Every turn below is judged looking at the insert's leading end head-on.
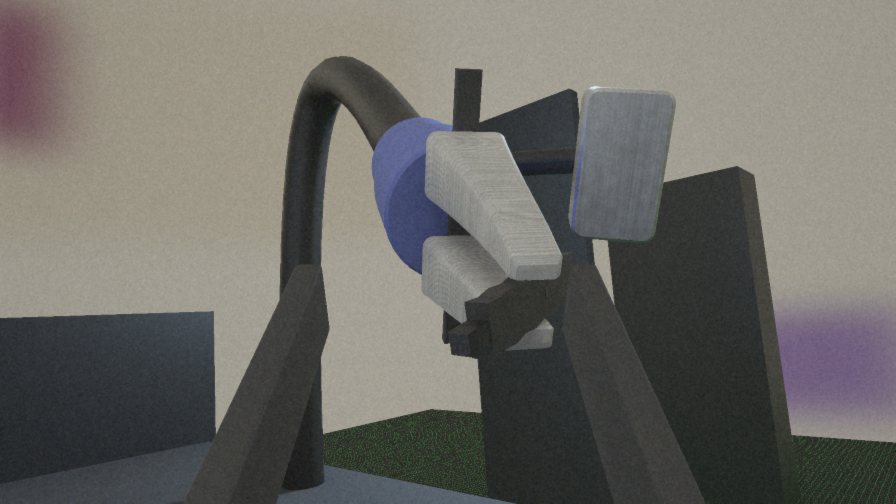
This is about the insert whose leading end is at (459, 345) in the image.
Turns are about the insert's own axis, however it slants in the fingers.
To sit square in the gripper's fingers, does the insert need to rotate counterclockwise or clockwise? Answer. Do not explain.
clockwise
